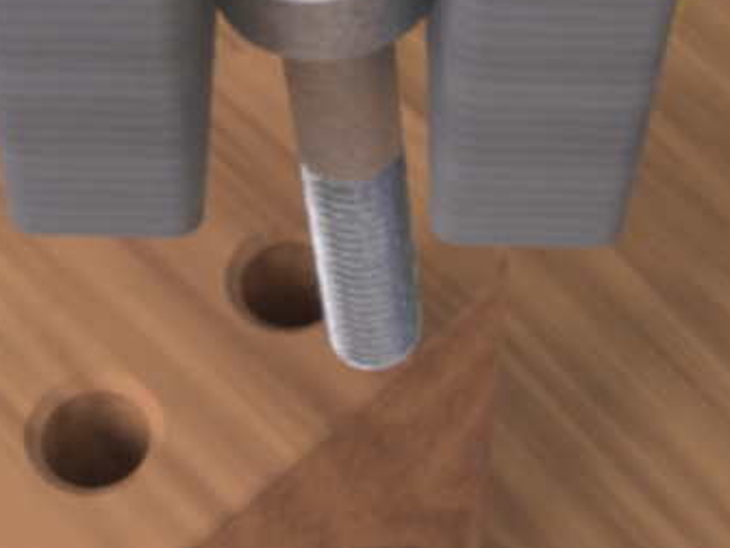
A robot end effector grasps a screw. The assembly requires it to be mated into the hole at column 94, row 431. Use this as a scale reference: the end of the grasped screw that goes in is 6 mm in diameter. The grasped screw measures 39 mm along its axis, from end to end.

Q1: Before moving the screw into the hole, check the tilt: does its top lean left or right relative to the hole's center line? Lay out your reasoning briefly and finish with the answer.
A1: Tip at [374, 330]
30 mm back along its center line: [334, 20]
If it were straight, that would be at [374, 19]
The difference has a component of 39.8 px left
At about 19.93 px/mm, that's 39.8 / 19.93 = 2.0 mm
Its top leans asin(2.0 / 30) = 4° that way, so its tip points right
=> left
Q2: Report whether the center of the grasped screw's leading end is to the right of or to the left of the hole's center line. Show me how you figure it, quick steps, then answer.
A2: Tip at [374, 330], hole at [94, 431]
Gap along the axis ≈ 1.6 mm
Pushed straight in, it lands at [374, 343]
Its miss has a component of 288.2 px right
Scale that way ≈ 16.19 px/mm
Offset = 288.2 / 16.19 = 17.8 mm
=> right
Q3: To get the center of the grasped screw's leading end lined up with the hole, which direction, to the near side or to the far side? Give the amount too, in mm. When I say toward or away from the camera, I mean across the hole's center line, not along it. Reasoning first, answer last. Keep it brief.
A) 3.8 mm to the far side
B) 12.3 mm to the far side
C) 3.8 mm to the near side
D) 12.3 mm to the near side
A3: Tip at [374, 330], hole at [94, 431]
Gap along the axis ≈ 1.6 mm
Pushed straight in, it lands at [374, 343]
Its miss has a component of 53.6 px to the far side
Scale that way ≈ 14.14 px/mm
Offset = 53.6 / 14.14 = 3.8 mm
=> C
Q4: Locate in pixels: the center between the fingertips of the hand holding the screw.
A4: [320, 71]
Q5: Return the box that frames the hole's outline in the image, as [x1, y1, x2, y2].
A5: [38, 383, 150, 481]
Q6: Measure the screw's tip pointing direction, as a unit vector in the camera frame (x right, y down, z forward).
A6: [0.08, 0.60, 0.80]
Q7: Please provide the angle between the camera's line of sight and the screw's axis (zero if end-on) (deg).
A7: 31 deg
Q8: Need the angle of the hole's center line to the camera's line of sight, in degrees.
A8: 29 deg
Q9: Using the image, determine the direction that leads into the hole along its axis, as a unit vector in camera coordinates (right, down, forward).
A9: [0.02, 0.60, 0.80]
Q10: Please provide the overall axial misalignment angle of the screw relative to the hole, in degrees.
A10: 4 deg
